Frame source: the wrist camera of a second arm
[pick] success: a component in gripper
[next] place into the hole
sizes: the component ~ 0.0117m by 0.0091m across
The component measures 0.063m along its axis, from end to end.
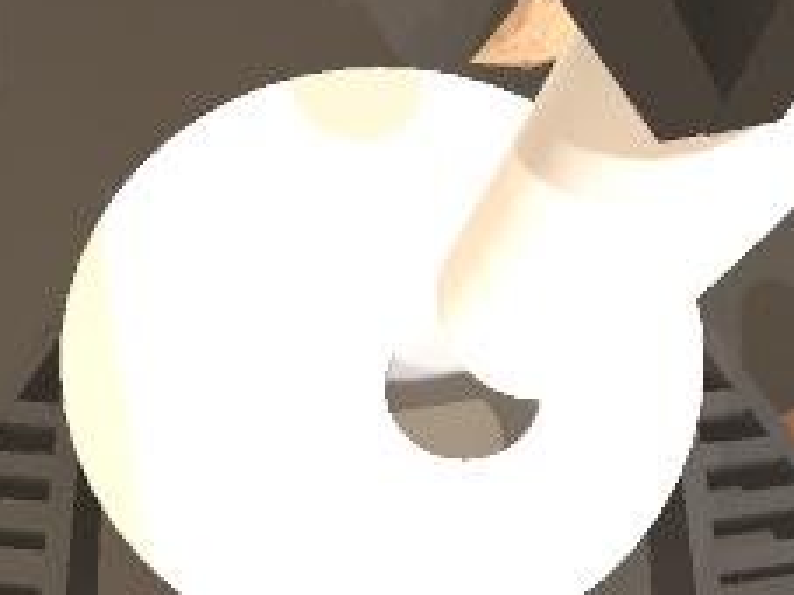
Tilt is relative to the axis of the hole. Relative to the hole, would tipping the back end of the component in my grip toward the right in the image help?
No
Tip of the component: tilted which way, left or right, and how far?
7.0° to the left
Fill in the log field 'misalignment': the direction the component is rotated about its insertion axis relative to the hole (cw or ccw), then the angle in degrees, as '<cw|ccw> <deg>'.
cw 18.0
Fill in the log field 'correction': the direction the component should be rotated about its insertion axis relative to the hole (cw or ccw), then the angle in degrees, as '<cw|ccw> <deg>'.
ccw 18.0
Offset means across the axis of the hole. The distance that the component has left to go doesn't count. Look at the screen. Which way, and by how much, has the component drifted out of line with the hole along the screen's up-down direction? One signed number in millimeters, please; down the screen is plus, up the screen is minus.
+4.2 mm
